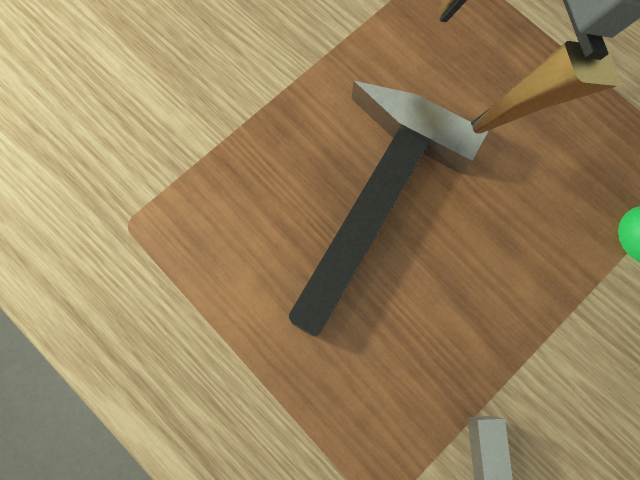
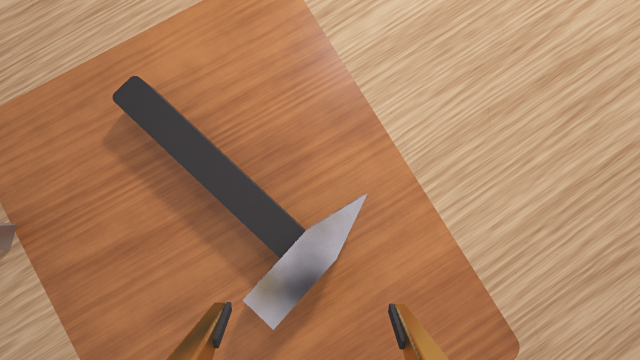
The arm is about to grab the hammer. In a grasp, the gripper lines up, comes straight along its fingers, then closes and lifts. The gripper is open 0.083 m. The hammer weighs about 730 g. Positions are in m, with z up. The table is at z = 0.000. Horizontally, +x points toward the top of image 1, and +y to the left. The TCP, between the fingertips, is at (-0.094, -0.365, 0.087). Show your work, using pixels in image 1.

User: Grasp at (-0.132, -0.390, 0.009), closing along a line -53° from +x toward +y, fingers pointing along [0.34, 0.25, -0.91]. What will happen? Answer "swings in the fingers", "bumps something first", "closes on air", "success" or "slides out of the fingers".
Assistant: Open fingertips: (429, 189) and (503, 135)
Their height above the table: 0.009 m
Way in: clear.
The fingers overlap it by 0.016 m from their tips.
They meet a corner or a slope.
That's too steep for friction to hold.
Answer: slides out of the fingers
